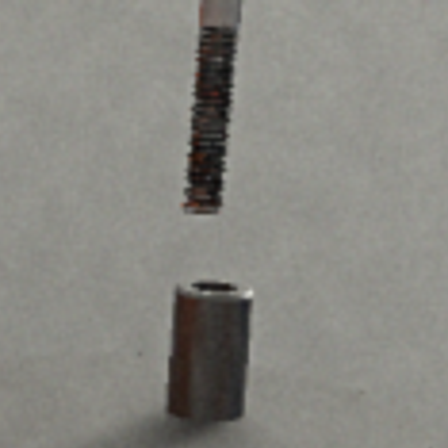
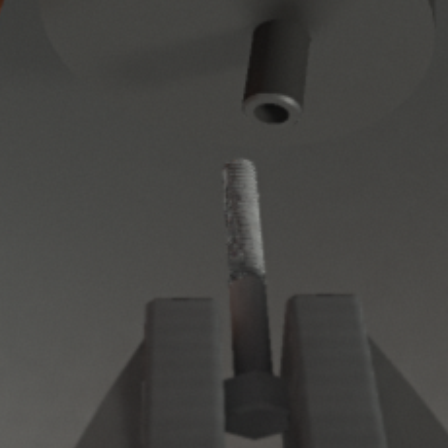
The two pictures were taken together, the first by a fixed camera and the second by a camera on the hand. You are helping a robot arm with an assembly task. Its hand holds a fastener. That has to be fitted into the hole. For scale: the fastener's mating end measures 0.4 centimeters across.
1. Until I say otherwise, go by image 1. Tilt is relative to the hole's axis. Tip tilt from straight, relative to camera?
15.5° toward the camera.

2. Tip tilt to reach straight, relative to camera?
15.5° away from the camera.

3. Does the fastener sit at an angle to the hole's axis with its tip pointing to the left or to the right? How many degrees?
Left, 1.0°

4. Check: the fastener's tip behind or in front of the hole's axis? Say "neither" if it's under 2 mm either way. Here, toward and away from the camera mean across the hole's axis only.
In front

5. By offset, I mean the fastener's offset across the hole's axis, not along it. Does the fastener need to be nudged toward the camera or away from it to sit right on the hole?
Away from it

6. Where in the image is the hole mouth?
[214, 287]

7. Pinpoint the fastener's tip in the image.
[202, 213]

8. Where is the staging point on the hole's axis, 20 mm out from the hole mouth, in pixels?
[229, 75]

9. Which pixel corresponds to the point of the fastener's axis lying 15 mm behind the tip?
[216, 51]

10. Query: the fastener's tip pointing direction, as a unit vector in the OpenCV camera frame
[-0.08, 0.99, 0.09]

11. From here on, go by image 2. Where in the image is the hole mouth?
[271, 113]

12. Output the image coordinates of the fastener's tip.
[239, 169]

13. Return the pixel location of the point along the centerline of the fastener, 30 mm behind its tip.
[255, 401]

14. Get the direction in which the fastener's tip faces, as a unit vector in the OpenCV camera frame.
[-0.02, -0.69, 0.72]

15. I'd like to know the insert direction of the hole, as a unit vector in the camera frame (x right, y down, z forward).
[0.15, -0.82, 0.56]

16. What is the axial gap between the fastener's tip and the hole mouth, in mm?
7.6 mm

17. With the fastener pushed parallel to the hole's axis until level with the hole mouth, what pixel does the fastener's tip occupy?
[246, 117]

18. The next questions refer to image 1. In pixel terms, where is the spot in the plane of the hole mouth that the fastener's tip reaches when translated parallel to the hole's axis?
[196, 292]

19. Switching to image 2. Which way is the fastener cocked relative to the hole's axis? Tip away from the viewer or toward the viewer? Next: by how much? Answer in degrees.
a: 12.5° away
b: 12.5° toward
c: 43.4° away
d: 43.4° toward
a

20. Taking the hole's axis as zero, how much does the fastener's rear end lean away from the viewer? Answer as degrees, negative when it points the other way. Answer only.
-12.5

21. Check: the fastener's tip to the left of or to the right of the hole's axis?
Left

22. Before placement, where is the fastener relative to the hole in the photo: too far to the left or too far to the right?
It's too far to the left.
